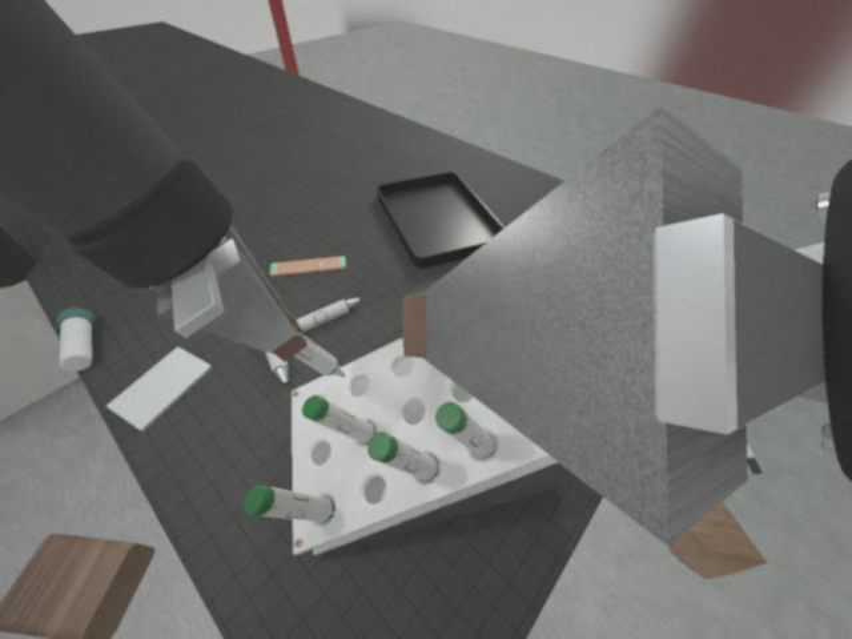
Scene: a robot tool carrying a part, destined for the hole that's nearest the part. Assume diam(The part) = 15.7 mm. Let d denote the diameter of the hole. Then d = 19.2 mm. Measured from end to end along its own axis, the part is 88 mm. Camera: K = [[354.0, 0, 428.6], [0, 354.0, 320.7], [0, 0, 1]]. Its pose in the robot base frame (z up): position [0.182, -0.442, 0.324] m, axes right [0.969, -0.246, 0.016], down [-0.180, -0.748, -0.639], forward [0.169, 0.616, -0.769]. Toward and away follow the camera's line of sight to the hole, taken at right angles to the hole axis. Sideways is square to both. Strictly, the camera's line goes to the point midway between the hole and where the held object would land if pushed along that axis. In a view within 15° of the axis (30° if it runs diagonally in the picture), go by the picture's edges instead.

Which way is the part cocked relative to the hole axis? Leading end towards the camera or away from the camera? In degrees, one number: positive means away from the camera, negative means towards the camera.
0

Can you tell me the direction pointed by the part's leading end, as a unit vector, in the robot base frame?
[0.42, 0.00, -0.91]

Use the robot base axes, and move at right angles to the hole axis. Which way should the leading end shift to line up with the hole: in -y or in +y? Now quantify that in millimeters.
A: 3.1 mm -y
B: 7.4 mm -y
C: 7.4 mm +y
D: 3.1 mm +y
B

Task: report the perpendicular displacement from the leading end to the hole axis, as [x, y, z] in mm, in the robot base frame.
[5.0, -7.4, 2.3]

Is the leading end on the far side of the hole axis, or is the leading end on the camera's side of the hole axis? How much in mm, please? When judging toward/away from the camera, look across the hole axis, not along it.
far side, 9.3 mm

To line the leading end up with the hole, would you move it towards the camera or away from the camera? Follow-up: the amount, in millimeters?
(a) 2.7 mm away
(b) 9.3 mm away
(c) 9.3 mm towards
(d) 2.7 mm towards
c

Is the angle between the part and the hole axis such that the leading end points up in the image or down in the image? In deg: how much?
0°

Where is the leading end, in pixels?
[344, 376]

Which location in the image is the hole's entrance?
[358, 386]

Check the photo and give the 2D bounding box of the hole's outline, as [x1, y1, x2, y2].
[348, 375, 368, 396]

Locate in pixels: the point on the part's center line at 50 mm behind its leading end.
[305, 350]

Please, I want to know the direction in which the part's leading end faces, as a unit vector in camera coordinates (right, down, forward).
[0.39, 0.50, 0.77]

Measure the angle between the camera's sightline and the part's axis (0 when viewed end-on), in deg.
43°

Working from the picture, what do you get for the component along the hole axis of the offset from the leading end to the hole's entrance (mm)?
11.1 mm

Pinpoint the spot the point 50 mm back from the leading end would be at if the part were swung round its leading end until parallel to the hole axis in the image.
[305, 350]

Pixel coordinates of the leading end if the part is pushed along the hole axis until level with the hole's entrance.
[351, 381]
